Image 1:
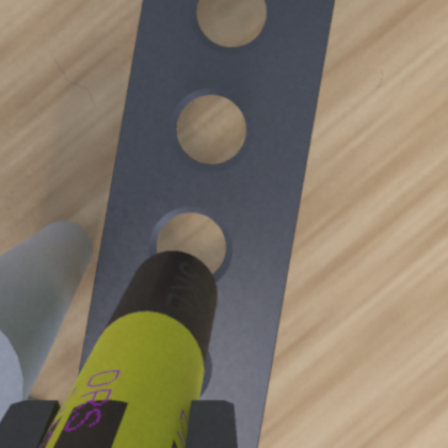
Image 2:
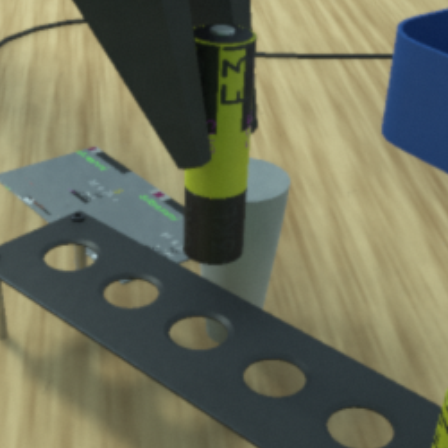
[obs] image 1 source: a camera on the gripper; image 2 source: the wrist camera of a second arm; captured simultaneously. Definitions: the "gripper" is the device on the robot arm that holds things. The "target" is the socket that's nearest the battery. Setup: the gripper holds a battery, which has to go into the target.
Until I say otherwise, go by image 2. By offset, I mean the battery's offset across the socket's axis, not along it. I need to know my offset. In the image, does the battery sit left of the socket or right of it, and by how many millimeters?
Right of it, 3.6 mm
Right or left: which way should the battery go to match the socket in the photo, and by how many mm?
Left, 3.6 mm
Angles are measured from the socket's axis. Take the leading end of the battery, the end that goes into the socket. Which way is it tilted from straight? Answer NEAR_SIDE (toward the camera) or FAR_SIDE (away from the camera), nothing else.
NEAR_SIDE
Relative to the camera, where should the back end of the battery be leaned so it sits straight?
Toward the camera
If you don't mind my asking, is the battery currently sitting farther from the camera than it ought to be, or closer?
closer
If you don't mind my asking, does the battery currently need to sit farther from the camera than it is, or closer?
farther
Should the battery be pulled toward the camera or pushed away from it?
pushed
